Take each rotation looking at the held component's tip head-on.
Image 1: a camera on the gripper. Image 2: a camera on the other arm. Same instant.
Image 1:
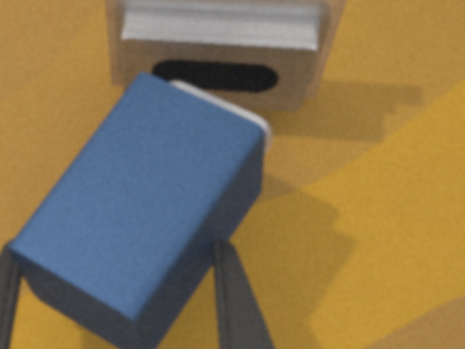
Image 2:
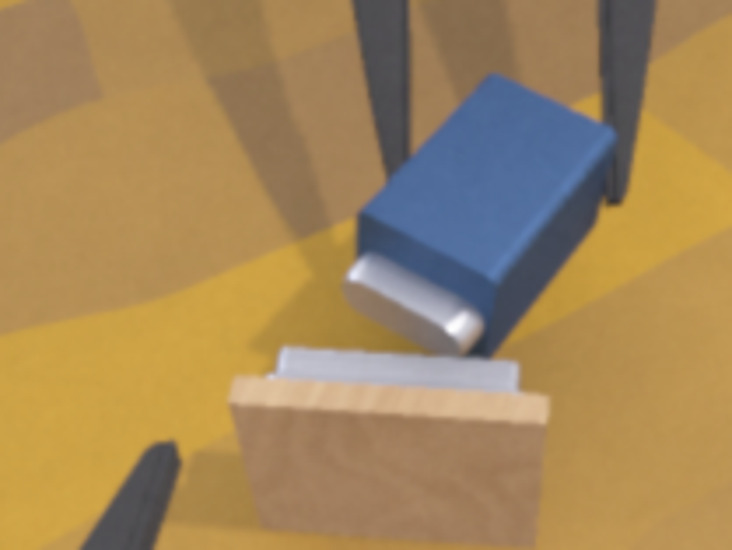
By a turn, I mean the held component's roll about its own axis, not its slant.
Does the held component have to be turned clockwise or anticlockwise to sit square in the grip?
anticlockwise
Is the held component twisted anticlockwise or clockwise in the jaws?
clockwise
